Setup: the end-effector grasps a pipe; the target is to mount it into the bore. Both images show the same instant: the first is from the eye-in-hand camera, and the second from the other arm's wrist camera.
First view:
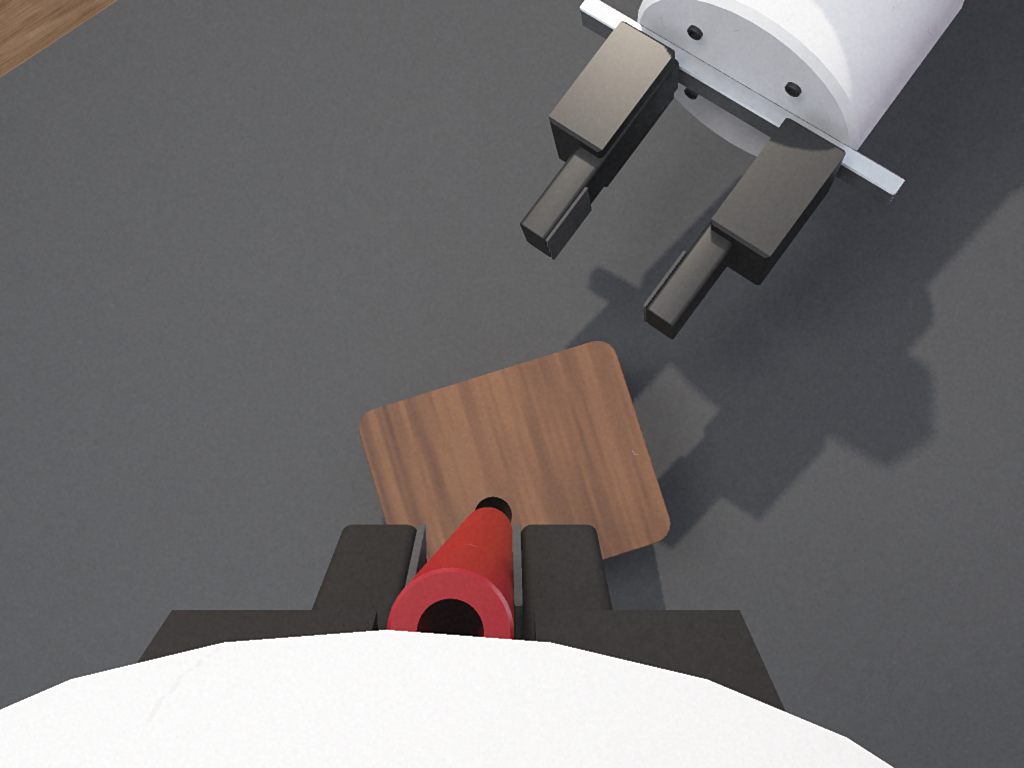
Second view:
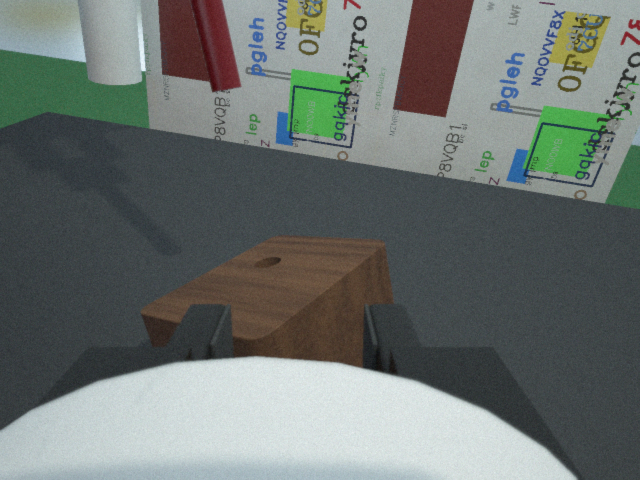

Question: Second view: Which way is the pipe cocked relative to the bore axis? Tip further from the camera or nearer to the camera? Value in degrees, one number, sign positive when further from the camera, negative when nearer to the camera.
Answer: 0

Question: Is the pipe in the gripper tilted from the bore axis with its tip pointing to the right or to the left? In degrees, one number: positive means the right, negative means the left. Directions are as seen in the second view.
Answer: 0

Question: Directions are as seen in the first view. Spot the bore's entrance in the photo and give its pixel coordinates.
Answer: [492, 515]

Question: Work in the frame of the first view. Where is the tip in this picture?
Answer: [487, 532]

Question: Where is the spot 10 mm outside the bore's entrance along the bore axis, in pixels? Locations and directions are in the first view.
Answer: [492, 517]

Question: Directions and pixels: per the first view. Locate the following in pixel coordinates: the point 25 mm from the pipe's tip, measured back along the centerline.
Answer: [484, 540]

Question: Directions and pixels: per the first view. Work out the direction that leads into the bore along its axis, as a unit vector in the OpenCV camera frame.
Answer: [0.00, 0.08, 1.00]

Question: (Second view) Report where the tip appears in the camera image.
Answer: [227, 89]

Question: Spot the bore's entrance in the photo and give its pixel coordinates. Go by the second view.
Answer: [267, 262]

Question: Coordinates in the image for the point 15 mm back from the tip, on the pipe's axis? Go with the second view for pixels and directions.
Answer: [217, 48]

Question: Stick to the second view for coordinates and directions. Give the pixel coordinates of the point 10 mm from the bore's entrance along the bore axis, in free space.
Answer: [262, 240]

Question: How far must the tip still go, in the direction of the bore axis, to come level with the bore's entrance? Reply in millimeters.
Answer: 72 mm

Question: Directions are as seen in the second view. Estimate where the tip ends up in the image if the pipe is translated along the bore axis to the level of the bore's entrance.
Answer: [267, 262]

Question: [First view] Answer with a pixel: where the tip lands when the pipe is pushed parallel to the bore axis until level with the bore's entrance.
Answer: [492, 515]

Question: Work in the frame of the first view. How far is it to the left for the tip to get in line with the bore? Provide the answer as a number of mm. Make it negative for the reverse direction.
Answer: 0

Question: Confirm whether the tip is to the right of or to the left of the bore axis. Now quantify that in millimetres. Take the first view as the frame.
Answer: 0 mm
